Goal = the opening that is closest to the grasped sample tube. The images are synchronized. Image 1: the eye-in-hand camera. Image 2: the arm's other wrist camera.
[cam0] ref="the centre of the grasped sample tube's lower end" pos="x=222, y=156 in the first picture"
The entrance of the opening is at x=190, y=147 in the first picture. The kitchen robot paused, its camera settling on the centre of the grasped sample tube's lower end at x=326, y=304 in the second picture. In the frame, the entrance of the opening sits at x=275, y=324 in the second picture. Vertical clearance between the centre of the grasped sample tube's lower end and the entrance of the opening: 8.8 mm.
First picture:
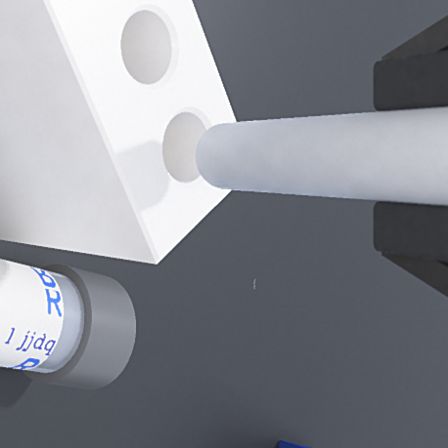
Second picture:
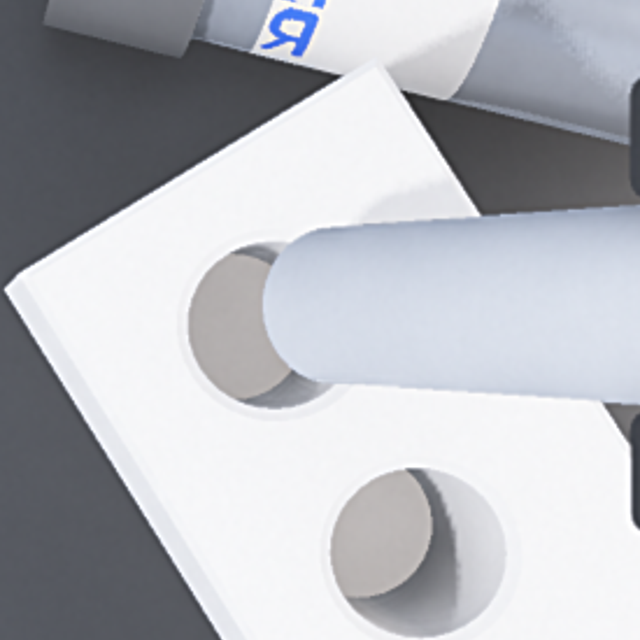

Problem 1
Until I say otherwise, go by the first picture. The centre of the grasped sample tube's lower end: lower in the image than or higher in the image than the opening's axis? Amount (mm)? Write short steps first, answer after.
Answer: Tip at x=222, y=156, opening at x=190, y=147
Gap along the axis ≈ 8.8 mm
Pushed straight in, it lands at x=181, y=155
Its miss has a component of 7.8 px down in the image
Scale that way ≈ 5.58 px/mm
Offset = 7.8 / 5.58 = 1.4 mm
Answer: 1.4 mm lower
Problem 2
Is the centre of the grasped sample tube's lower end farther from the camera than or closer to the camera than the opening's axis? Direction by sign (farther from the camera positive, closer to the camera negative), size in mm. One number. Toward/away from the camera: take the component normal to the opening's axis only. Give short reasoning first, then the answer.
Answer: Tip at x=222, y=156, opening at x=190, y=147
Gap along the axis ≈ 8.8 mm
Pushed straight in, it lands at x=181, y=155
Its miss has a component of 8.2 px closer to the camera
Scale that way ≈ 3.71 px/mm
Offset = 8.2 / 3.71 = 2.2 mm
Answer: -2.2
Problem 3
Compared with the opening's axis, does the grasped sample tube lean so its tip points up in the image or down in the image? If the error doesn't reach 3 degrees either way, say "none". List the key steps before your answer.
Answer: Tip at x=222, y=156
30 mm back along its center line: x=338, y=156
If it were straight, that would be at x=396, y=159
The difference has a component of 2.8 px up in the image
At about 7.21 px/mm, that's 2.8 / 7.21 = 0.4 mm
Its rear end leans asin(0.4 / 30) = 1° that way, so its tip points down in the image
Answer: none
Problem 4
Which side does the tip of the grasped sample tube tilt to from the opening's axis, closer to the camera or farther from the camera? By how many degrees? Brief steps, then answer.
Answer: If it were straight, the grasped sample tube would be seen about 52° from end-on
It's seen about 30° from end-on
Its rear end leans 52 - 30 = 22° closer to the camera, so its tip points farther from the camera
Answer: 22 degrees farther
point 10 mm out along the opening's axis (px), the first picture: x=236, y=148
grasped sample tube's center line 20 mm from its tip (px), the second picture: x=503, y=304
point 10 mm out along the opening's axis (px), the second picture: x=296, y=324
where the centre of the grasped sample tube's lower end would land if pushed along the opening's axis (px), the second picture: x=305, y=306
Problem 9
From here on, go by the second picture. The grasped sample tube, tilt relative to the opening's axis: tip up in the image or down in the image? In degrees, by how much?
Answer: 1 degree up
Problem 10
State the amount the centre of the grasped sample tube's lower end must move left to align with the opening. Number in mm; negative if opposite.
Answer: 2.2
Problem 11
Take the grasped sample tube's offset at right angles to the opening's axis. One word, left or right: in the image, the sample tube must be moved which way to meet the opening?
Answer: left
